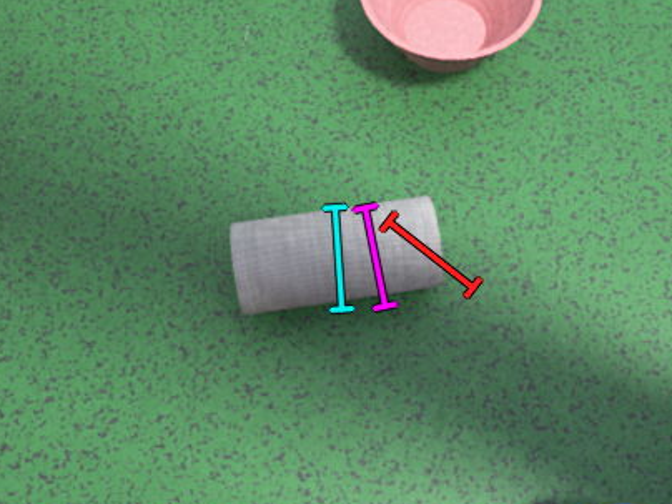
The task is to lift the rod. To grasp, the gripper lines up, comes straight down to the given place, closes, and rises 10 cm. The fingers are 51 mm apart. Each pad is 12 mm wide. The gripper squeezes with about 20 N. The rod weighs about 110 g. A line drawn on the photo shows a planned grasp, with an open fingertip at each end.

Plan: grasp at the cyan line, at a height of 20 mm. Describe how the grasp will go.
It's held firmly, and lifts cleanly.
